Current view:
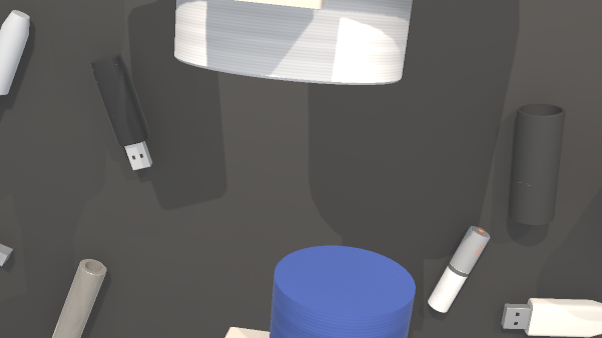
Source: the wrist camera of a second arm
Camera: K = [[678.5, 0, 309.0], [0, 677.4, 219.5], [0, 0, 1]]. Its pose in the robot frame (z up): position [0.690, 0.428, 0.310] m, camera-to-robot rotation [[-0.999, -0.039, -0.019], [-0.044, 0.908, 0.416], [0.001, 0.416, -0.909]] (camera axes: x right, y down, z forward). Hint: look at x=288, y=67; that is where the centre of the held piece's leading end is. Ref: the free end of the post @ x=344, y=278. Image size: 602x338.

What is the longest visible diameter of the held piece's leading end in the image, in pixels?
226 px
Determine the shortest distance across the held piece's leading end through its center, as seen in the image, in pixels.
24 px
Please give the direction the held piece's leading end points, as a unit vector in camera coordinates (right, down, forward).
[-0.10, 0.94, 0.32]
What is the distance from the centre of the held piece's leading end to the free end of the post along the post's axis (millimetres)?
29.6 mm
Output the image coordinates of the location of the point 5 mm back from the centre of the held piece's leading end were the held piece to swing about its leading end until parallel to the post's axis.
x=291, y=28
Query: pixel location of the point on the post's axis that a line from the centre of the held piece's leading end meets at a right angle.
x=369, y=78
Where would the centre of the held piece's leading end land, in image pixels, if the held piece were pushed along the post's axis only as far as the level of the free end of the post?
x=274, y=263
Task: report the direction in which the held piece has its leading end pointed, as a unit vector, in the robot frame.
[0.06, 0.99, 0.11]
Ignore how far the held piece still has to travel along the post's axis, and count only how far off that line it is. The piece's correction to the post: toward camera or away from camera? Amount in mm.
Toward camera, 2.3 mm.
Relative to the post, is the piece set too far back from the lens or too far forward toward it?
Too far back from the lens, 2.3 mm.
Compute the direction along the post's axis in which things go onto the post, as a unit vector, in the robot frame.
[0.04, 1.00, -0.01]
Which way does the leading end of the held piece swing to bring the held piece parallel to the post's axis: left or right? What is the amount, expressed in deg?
0°
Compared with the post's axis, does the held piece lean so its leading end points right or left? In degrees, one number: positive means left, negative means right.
0
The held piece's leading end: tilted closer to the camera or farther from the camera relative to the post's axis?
Closer
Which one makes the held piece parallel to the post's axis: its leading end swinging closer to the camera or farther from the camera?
Farther
